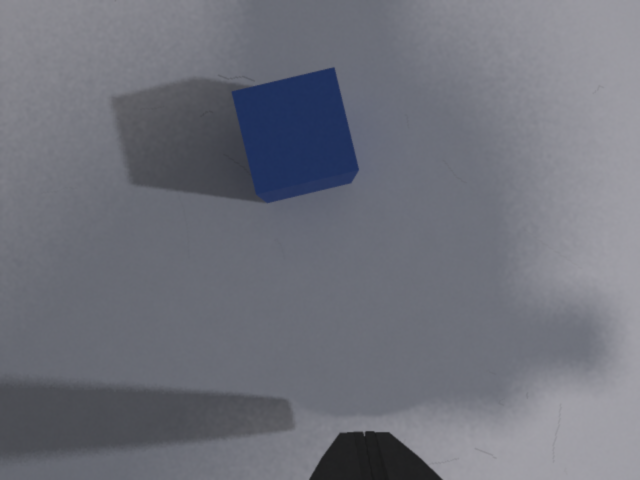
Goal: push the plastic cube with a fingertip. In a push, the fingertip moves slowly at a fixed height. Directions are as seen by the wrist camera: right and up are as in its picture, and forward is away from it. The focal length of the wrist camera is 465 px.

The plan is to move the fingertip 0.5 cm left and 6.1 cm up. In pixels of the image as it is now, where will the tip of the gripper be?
[340, 162]

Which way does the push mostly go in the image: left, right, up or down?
up

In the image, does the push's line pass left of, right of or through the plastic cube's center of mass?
Right of it

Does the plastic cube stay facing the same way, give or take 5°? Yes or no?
No
